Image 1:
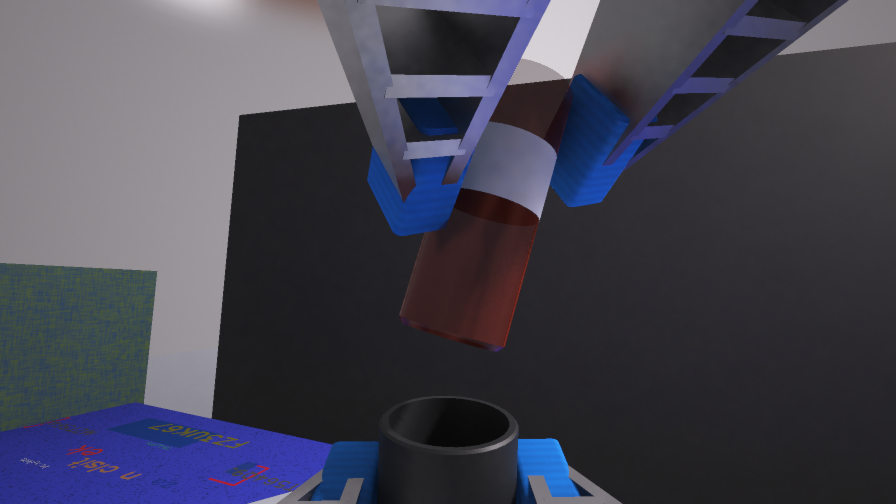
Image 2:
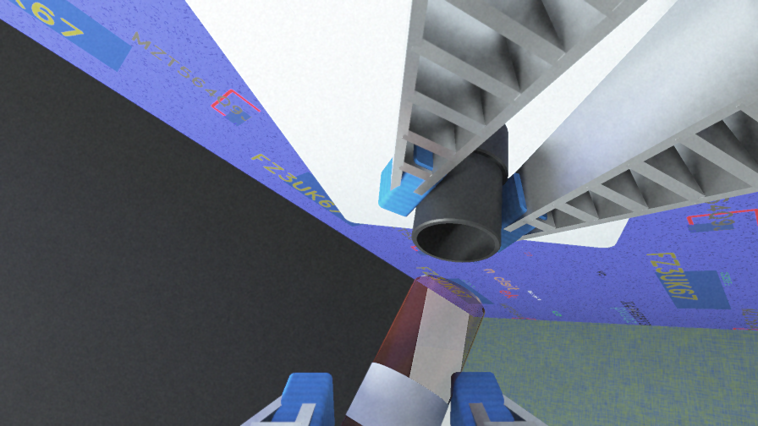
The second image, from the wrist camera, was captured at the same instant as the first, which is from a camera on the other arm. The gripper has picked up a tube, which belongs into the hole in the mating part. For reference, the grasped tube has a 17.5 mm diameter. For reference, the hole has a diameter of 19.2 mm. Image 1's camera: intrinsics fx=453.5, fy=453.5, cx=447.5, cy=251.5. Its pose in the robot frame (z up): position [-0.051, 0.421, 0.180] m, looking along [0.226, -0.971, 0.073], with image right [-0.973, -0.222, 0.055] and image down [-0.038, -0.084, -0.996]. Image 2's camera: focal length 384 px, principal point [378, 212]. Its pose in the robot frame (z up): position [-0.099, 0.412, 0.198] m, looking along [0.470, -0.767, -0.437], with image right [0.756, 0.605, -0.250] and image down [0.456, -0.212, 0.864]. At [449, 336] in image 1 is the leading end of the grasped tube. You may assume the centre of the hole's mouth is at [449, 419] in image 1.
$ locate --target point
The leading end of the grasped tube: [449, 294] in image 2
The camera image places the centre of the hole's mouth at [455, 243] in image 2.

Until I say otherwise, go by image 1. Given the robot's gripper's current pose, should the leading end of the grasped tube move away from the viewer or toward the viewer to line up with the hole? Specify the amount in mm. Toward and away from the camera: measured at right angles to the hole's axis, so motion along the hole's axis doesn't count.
toward, 0.6 mm
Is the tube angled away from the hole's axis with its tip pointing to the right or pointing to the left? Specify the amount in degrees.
left, 15 degrees
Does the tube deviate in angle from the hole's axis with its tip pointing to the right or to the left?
left
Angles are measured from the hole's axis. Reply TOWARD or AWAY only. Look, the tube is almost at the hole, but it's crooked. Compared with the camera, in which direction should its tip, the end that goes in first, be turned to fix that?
AWAY
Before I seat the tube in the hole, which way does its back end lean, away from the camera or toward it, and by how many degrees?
Away from the camera, by 10 degrees.
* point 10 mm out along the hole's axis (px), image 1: [450, 357]
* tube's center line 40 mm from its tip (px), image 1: [516, 109]
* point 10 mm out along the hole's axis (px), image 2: [451, 280]
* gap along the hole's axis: 13.1 mm
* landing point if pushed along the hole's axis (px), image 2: [454, 244]
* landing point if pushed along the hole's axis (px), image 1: [447, 417]
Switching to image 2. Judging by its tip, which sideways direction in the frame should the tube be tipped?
Left
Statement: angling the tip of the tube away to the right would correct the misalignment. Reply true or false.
false
